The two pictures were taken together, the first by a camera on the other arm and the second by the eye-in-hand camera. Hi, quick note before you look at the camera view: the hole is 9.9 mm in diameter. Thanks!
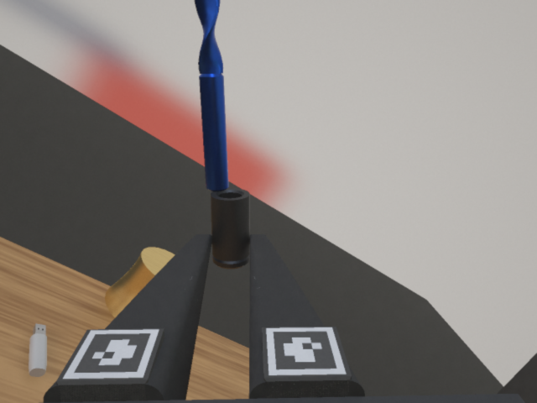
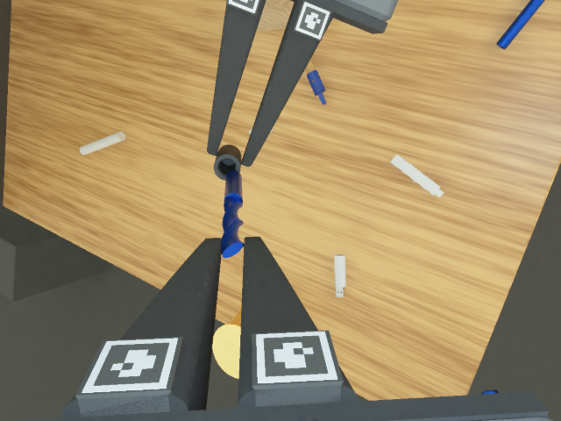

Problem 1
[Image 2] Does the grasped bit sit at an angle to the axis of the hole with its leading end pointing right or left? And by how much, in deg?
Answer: 1.5 degrees left
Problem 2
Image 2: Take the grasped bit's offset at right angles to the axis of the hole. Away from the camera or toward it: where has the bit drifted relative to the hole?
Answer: Away from it
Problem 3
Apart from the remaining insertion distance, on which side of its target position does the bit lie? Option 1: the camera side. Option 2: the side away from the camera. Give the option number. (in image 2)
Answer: 2
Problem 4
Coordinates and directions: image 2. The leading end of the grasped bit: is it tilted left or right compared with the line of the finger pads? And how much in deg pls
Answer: 1.5 degrees left
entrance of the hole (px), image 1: (230, 193)
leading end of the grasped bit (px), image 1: (217, 188)
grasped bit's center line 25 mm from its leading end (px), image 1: (214, 130)
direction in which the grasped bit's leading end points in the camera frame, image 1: [0.01, 0.94, 0.33]
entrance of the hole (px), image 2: (227, 167)
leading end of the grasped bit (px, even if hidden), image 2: (233, 177)
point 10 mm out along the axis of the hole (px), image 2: (226, 171)
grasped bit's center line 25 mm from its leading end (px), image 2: (233, 189)
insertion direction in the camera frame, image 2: [-0.07, -0.34, 0.94]
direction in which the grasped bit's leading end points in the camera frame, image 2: [-0.09, -0.34, 0.94]
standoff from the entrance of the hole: 1 mm
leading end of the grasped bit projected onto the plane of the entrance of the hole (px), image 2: (233, 177)
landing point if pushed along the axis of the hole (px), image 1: (217, 190)
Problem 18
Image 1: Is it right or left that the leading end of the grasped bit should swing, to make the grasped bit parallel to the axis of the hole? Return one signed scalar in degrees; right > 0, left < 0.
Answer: -1.5
